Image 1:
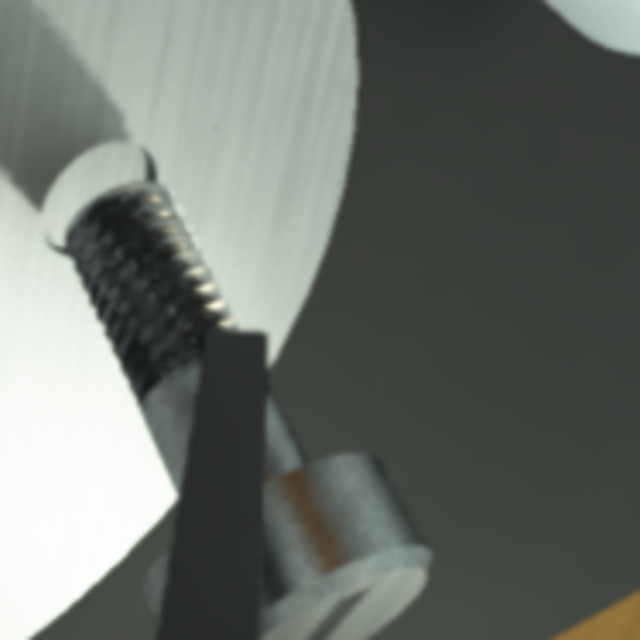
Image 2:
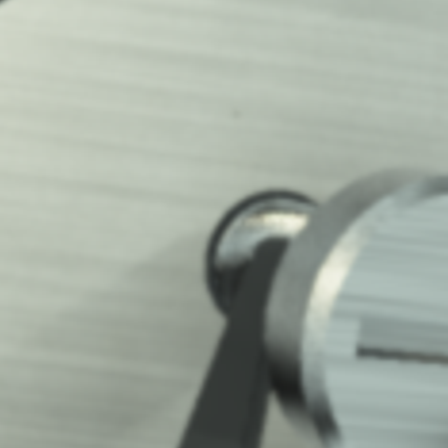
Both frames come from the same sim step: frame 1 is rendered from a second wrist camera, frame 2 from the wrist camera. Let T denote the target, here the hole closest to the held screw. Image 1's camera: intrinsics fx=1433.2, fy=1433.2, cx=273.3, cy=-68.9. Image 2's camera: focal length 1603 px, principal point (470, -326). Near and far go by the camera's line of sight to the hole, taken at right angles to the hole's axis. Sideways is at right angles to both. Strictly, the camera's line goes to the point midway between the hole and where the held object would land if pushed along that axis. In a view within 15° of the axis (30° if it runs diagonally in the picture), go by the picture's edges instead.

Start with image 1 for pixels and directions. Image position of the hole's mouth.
(100, 200)
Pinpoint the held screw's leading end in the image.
(117, 216)
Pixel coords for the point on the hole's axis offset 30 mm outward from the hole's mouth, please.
(279, 382)
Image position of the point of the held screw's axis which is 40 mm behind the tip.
(300, 599)
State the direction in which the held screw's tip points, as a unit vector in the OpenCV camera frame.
[-0.44, -0.68, 0.58]
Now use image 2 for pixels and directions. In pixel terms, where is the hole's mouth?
(274, 262)
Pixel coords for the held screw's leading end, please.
(273, 263)
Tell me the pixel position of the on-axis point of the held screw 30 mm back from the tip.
(390, 313)
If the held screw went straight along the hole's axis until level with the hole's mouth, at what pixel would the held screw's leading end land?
(274, 262)
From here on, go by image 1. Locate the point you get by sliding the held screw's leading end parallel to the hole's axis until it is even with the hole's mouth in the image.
(100, 199)
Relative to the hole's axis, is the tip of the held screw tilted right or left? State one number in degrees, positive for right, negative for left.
+16.3
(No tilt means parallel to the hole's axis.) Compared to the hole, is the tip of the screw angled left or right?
Right.
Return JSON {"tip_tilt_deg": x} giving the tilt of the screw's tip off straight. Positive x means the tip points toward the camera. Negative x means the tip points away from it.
{"tip_tilt_deg": 11.4}
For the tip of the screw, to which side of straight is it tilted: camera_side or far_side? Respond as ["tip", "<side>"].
["tip", "camera_side"]
